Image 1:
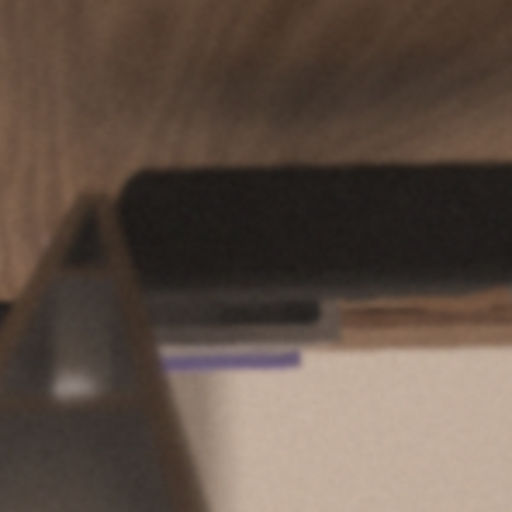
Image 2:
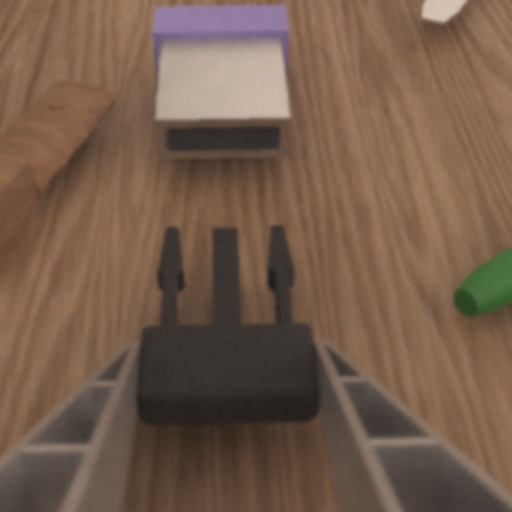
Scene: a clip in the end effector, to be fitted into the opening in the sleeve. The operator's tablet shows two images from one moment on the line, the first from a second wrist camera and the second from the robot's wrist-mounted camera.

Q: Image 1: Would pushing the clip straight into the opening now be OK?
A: Yes. It's lined up and straight, so guide it straight in.
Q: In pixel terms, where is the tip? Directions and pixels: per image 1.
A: [246, 274]
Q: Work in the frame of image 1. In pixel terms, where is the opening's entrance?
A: [205, 298]
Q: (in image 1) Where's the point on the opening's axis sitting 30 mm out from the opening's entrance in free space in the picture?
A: [239, 279]
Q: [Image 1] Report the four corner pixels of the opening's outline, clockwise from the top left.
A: [90, 273], [319, 268], [321, 324], [92, 328]
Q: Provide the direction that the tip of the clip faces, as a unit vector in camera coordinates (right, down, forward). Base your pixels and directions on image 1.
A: [0.00, 0.13, 0.99]
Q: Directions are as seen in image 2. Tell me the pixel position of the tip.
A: [225, 236]
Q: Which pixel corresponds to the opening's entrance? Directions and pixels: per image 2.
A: [222, 138]
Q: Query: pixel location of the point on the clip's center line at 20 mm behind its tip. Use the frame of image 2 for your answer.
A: [226, 305]
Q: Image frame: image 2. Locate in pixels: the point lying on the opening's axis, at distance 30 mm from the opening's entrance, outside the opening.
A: [224, 219]
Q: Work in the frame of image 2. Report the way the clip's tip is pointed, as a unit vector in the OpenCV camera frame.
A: [-0.02, -0.71, 0.70]
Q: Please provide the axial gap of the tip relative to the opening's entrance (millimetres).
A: 36
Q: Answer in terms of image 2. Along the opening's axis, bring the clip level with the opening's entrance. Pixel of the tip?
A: [223, 138]
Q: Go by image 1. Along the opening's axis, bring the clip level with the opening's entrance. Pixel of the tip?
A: [204, 298]
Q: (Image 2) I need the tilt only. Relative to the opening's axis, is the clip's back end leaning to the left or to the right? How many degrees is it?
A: 0 deg
